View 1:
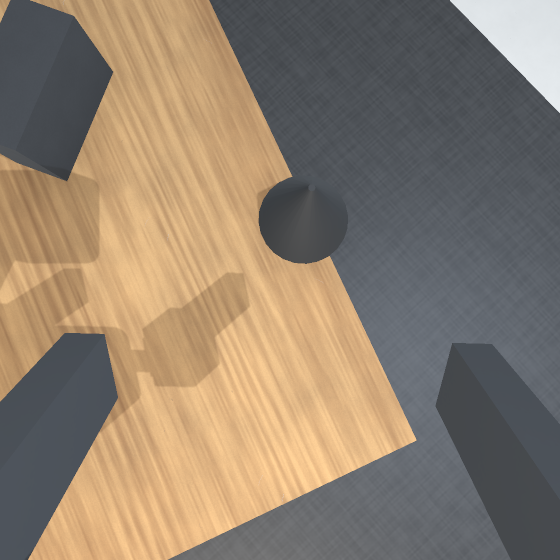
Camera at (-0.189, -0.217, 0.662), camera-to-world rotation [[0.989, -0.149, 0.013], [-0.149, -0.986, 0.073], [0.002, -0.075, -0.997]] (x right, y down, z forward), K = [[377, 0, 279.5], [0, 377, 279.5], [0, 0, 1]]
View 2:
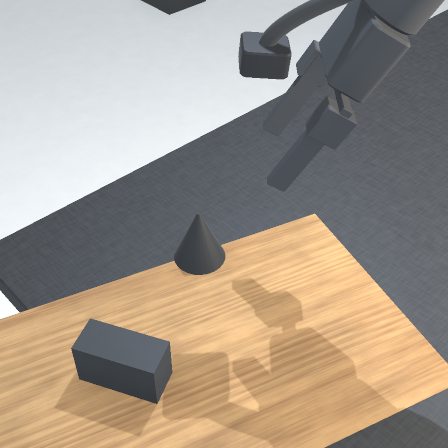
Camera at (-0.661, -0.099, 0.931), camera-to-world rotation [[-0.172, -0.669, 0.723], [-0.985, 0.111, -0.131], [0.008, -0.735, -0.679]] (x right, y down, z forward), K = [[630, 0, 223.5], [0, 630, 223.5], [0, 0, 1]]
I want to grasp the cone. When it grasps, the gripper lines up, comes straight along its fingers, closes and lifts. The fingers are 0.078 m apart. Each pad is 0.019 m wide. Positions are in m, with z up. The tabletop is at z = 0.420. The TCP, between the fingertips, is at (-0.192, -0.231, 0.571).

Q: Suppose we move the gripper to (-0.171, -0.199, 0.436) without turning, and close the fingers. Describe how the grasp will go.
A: The fingers miss it, and close on air.
